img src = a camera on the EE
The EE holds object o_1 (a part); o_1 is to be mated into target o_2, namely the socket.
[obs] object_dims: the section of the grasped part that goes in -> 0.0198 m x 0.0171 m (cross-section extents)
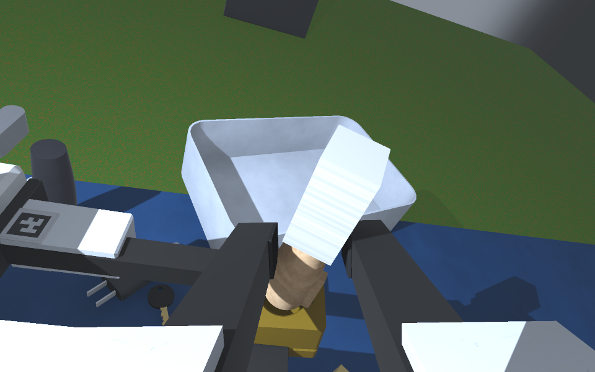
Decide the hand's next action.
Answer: Tilt the part's tail end 11° left and 3° closer to the camera, pivoting on its tip. Turn it 20° counterclockwise, as seen from its tail end. Then guide it straight in.
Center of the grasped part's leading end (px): (284, 291)
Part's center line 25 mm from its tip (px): (304, 253)
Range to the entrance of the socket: 15.4 cm
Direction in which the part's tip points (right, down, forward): [-0.31, 0.71, 0.63]
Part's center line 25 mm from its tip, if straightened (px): (290, 253)
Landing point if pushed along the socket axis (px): (283, 294)
